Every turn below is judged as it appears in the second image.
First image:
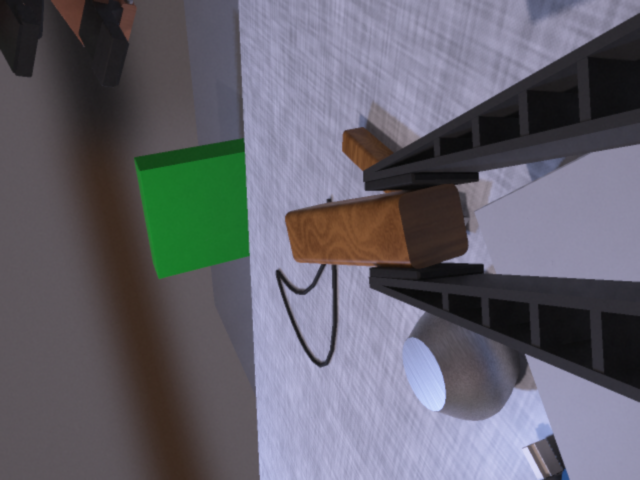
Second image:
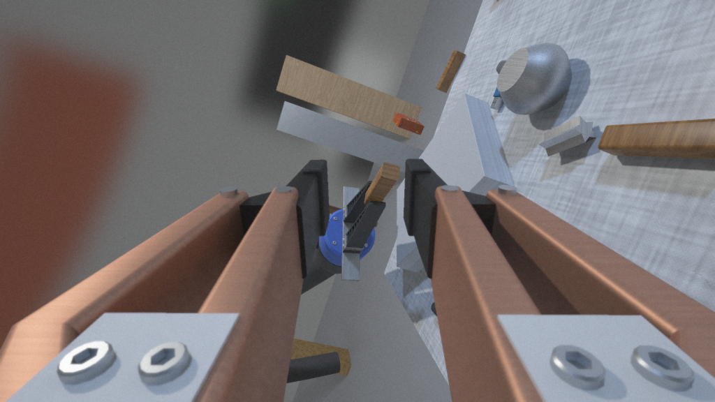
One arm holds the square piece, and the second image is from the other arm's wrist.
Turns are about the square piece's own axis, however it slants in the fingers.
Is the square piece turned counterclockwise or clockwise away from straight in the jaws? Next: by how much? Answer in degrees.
Clockwise, 10°
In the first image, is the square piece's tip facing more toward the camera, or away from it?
Away
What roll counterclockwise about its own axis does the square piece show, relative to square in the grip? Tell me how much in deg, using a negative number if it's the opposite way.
-10
